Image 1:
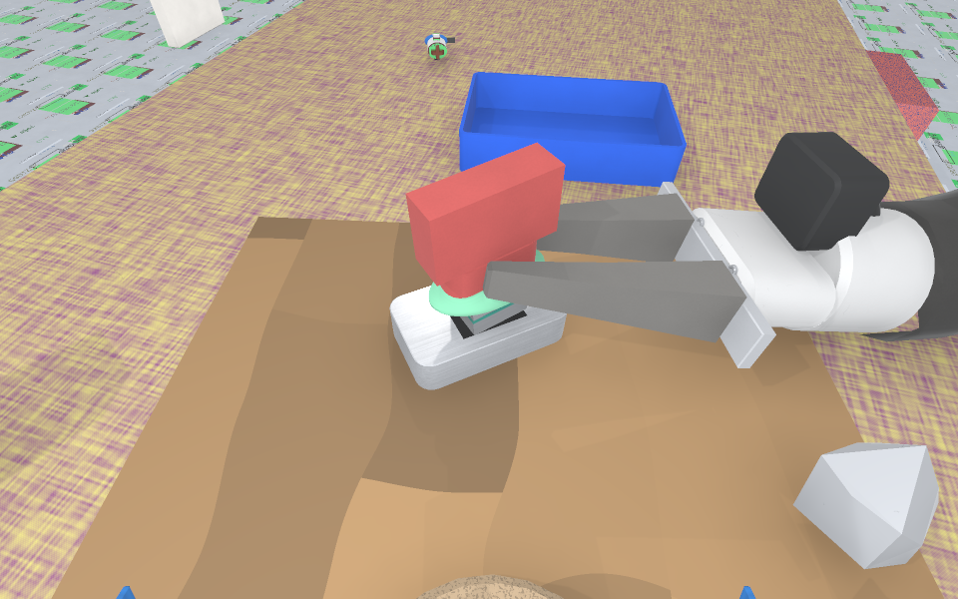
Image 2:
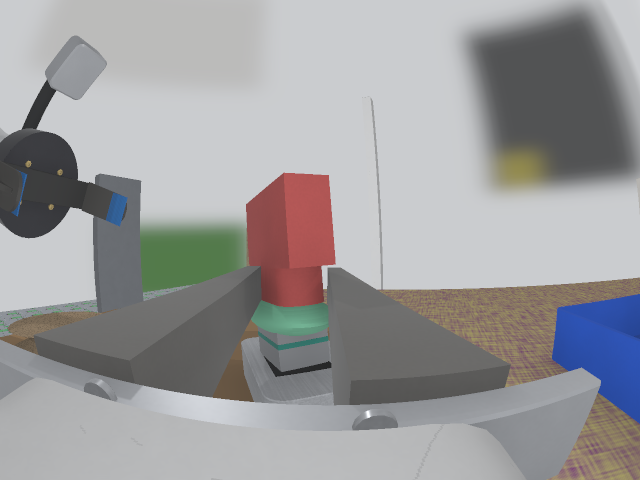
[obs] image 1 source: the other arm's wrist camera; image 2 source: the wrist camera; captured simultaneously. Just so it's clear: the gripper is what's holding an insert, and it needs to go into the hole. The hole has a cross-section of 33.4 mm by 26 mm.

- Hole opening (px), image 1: (483,308)
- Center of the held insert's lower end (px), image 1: (488,307)
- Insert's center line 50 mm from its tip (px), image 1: (487,229)
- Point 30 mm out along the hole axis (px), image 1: (485,262)
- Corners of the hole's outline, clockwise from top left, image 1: (441,301), (501,280), (527,315), (463,339)
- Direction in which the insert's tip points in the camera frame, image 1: [0.03, 0.65, 0.76]
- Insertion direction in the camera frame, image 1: [-0.01, 0.68, 0.73]
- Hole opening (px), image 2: (295,358)
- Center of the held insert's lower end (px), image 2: (292,358)
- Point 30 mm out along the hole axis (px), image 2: (291,294)
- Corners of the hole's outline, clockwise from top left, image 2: (260,350), (309,344), (336,367), (275,376)
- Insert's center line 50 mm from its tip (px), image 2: (283,247)
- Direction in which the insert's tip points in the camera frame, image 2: [0.07, 1.00, -0.06]
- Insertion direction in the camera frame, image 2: [0.03, 1.00, -0.02]
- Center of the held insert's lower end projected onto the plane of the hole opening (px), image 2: (292,360)
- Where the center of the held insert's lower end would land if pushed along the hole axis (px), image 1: (488,309)
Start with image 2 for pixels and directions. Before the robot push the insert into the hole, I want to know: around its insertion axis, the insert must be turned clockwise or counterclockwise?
Clockwise
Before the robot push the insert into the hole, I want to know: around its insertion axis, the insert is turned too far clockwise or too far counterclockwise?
Too far counterclockwise
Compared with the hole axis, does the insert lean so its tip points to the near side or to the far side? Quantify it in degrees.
Near side, 3°
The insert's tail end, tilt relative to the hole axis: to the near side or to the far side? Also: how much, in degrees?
Far side, 3°
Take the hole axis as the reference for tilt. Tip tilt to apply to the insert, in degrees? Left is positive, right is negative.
+2°
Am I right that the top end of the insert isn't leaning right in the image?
Yes
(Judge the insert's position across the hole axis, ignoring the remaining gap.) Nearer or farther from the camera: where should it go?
farther
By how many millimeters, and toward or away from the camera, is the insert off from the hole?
1.9 mm toward the camera.
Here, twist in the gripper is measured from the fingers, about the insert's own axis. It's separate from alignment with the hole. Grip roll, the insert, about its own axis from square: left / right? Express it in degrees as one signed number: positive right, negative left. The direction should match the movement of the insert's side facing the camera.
26
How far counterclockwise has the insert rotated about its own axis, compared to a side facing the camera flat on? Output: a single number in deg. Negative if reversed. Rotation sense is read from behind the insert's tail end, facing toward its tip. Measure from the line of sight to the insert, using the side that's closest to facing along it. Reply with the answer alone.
20
